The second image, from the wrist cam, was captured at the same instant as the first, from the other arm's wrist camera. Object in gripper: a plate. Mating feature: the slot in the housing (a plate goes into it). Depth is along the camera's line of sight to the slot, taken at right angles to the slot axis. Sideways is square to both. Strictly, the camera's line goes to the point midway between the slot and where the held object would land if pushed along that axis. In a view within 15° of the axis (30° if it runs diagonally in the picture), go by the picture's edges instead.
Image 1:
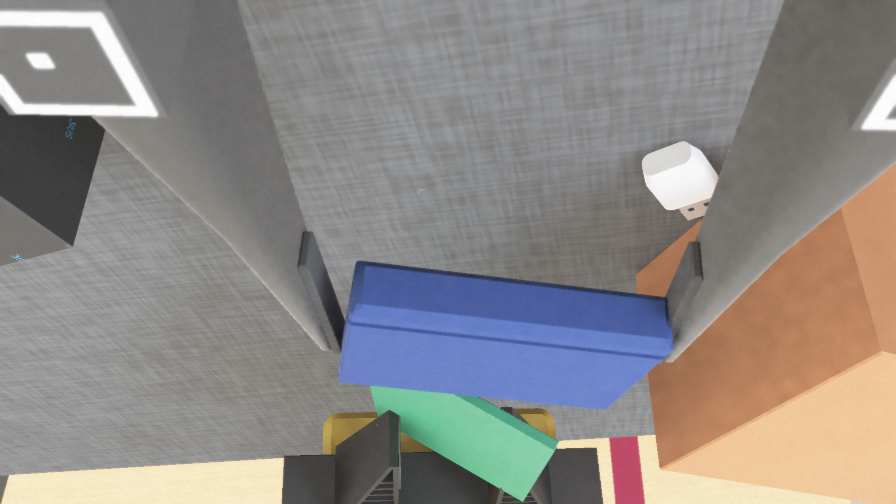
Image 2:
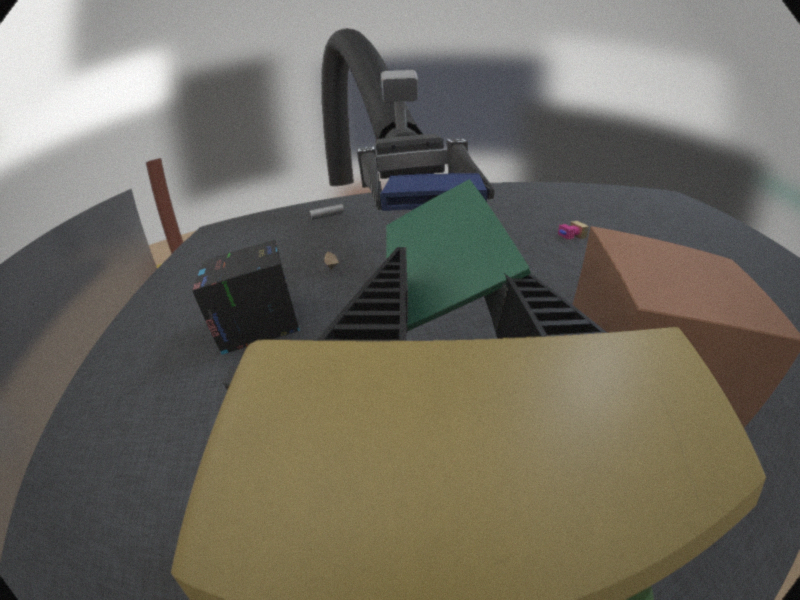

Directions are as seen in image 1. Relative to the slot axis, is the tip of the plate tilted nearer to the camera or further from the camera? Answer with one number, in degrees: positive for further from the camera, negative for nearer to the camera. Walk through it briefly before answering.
Tip at (456, 390)
50 mm back along its center line: (453, 435)
If it were straight, that would be at (425, 444)
The difference has a component of 21.6 px further from the camera
At about 3.4 px/mm, that's 21.6 / 3.4 = 6.4 mm
Its tail end leans asin(6.4 / 50) = 7° that way, so its tip points nearer to the camera
Answer: -7
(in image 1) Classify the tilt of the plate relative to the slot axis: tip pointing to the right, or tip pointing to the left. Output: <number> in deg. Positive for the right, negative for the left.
-6
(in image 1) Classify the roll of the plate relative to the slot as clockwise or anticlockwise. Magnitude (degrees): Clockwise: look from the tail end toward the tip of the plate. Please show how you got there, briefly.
Across its tip, its midline runs from (361, 337) to (556, 446)
Matched to the slot, that would run from (344, 383) to (569, 396)
So it's rolled about 26° anticlockwise
Answer: anticlockwise, 26°
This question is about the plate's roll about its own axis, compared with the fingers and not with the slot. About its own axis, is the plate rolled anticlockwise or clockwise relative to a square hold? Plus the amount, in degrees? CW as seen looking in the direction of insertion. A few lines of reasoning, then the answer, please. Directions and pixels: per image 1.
Across its tip, its midline runs from (361, 337) to (556, 446)
Square in the fingers, that would run from (344, 394) to (568, 386)
So it's rolled about 32° anticlockwise
Answer: anticlockwise, 32°
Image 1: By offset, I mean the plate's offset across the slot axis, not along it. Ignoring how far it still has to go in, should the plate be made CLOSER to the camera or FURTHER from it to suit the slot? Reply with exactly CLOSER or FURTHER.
FURTHER
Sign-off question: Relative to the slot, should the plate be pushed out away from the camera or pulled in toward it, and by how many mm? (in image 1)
Out away from the camera, 2.4 mm
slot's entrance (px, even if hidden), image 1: (476, 372)
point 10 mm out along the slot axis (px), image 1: (467, 385)
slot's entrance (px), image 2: (433, 199)
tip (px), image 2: (428, 203)
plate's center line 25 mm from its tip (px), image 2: (434, 224)
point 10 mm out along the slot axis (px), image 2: (433, 205)
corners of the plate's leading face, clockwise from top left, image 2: (386, 225), (469, 178), (471, 182), (388, 228)
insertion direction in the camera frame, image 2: [0.12, -0.62, 0.77]
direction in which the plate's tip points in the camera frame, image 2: [-0.04, -0.66, 0.75]
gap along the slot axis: 10.1 mm
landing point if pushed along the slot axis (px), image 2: (428, 197)
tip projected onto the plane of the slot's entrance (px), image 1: (464, 376)
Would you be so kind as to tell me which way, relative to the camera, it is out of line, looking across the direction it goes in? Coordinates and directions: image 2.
Toward the camera
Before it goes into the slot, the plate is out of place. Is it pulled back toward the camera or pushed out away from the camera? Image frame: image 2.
Pulled back
